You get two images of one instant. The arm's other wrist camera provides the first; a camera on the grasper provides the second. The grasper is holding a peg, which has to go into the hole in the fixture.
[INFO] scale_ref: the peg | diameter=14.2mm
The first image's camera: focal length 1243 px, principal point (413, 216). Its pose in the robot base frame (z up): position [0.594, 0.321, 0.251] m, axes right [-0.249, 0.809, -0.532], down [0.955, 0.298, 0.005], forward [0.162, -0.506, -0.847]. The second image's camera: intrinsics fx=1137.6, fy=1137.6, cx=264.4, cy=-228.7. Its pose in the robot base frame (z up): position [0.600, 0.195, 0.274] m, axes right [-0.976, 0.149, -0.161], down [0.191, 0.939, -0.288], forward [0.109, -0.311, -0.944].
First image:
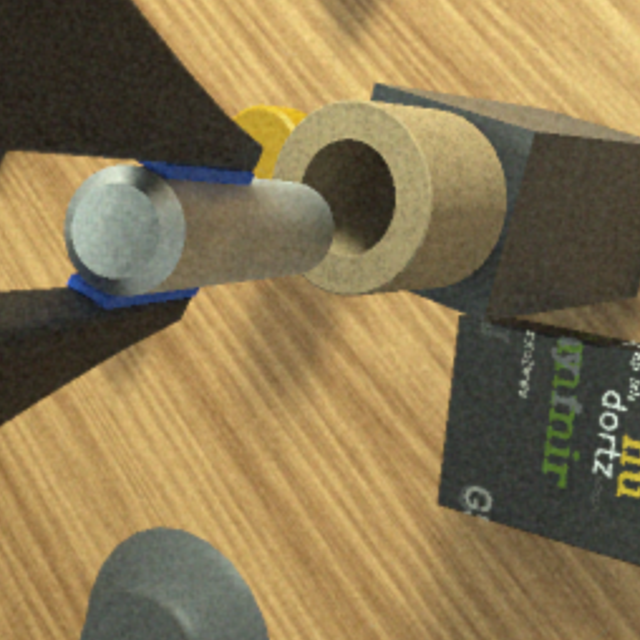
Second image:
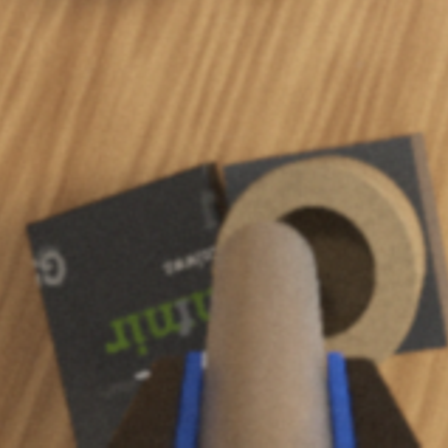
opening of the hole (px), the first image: (346, 197)
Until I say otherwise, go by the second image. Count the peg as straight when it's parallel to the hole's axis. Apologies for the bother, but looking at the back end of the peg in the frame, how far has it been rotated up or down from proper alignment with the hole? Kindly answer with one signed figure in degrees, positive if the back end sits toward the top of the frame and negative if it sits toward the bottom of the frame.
-17°
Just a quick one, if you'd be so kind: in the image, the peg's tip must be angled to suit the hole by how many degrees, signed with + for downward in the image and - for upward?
+17°
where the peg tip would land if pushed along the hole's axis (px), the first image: (324, 228)
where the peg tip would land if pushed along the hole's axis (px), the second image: (273, 258)
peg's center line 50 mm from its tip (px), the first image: (153, 230)
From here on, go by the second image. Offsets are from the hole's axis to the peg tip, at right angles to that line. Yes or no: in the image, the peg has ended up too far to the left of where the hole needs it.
Yes
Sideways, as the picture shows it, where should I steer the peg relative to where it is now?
Further right
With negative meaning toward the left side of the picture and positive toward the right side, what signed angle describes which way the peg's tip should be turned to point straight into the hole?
+9°
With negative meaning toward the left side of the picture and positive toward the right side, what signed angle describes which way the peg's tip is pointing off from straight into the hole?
-9°
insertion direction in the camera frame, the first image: [0.53, -0.01, 0.85]
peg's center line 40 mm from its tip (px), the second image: (264, 426)
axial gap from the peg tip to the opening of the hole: 8.2 mm
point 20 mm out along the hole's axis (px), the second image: (296, 290)
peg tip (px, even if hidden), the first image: (293, 228)
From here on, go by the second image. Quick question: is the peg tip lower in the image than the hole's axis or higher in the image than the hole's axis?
higher
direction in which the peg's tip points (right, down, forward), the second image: [0.00, 0.00, 1.00]
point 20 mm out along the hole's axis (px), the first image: (265, 196)
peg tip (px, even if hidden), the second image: (264, 264)
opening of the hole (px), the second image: (314, 271)
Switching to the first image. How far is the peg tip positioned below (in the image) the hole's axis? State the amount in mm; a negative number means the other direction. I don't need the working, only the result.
+4.8
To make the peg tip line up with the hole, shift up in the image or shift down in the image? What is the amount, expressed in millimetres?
up, 4.8 mm
